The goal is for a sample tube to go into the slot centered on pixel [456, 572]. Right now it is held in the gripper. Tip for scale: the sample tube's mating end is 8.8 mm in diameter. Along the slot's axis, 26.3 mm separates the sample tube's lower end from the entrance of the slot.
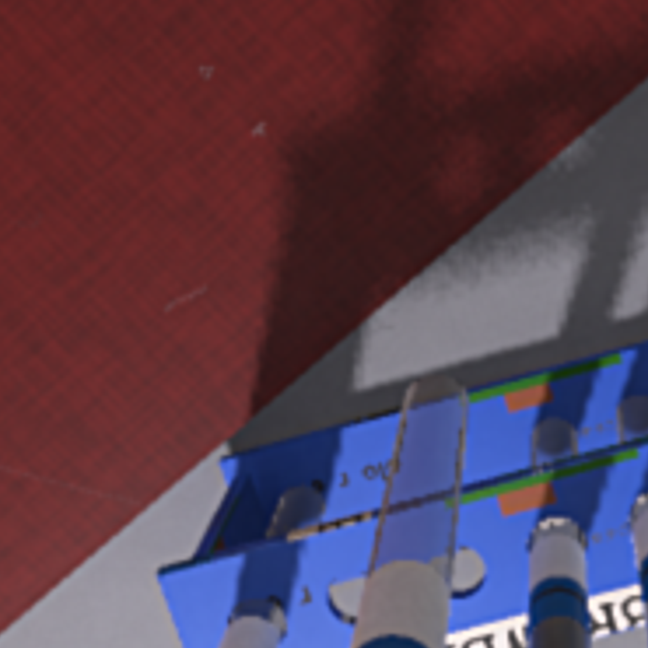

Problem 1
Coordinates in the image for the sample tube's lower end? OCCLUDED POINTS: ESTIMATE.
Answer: (437, 402)
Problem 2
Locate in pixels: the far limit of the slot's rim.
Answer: (452, 599)
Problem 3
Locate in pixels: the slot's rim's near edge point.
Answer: (460, 545)
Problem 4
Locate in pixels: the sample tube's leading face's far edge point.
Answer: (433, 428)
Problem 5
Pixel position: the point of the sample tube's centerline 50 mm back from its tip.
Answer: (404, 611)
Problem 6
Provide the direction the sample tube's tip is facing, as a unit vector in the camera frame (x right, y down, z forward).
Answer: [-0.02, -0.24, 0.97]
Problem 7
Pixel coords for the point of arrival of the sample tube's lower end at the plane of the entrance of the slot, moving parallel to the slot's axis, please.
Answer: (449, 338)
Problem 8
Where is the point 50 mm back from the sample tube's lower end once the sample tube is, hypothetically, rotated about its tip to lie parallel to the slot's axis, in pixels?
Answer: (399, 593)
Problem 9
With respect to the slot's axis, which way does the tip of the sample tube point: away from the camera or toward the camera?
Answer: Toward
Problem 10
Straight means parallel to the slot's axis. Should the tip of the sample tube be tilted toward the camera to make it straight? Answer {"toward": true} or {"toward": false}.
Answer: {"toward": false}
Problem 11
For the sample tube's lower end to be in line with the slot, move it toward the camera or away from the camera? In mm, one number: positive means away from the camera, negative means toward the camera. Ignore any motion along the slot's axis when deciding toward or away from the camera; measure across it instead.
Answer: 39.0
